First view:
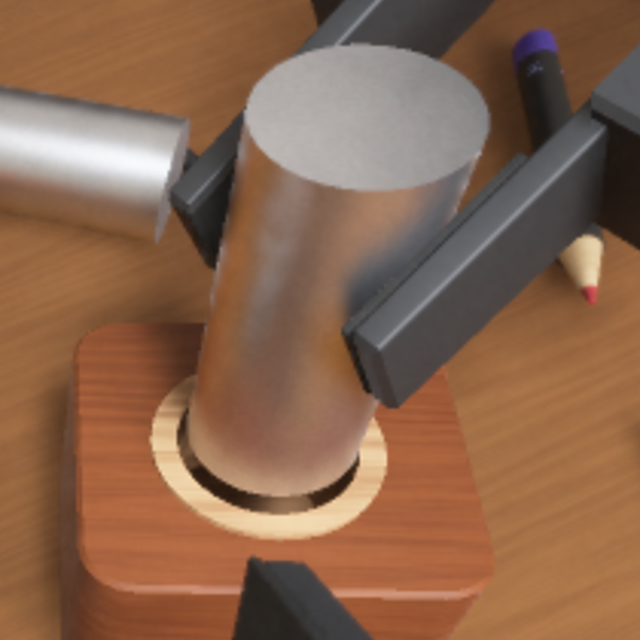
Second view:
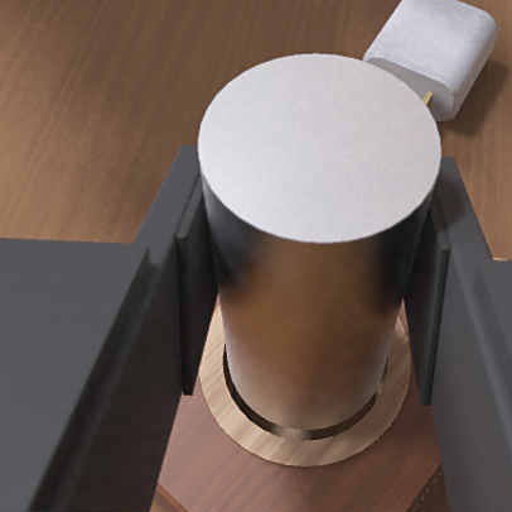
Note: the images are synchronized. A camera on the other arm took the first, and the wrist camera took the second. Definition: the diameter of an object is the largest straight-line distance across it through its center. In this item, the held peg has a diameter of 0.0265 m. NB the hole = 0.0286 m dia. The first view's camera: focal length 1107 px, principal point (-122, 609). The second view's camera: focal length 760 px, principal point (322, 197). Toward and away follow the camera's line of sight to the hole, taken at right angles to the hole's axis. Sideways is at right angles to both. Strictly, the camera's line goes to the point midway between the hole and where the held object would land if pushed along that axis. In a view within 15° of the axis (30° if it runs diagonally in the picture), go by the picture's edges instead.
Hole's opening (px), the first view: (267, 443)
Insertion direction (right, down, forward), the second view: [-0.03, 0.54, 0.84]
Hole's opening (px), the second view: (305, 357)
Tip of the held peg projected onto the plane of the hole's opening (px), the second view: (306, 358)
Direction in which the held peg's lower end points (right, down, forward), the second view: [-0.04, 0.58, 0.81]
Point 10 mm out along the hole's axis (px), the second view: (306, 334)

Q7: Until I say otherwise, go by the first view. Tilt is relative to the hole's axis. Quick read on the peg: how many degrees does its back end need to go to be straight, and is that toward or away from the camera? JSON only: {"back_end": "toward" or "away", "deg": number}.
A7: {"back_end": "away", "deg": 2.0}

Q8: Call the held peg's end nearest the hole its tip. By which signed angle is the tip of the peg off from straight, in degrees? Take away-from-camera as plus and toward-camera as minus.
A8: +2.0°
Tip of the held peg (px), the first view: (272, 429)
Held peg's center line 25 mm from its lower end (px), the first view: (306, 312)
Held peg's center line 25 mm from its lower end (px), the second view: (311, 279)
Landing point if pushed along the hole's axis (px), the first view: (268, 441)
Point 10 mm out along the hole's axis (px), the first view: (282, 400)
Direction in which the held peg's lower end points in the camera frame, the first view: [0.11, 0.51, 0.85]
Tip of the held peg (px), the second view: (306, 352)

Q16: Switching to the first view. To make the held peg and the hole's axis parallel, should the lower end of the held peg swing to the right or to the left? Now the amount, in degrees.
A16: 1.9 deg left

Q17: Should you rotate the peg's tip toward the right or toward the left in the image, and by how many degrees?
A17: Toward the left, 1.9°

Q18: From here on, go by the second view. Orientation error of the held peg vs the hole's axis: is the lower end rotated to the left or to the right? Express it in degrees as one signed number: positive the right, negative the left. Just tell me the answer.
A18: -0.6
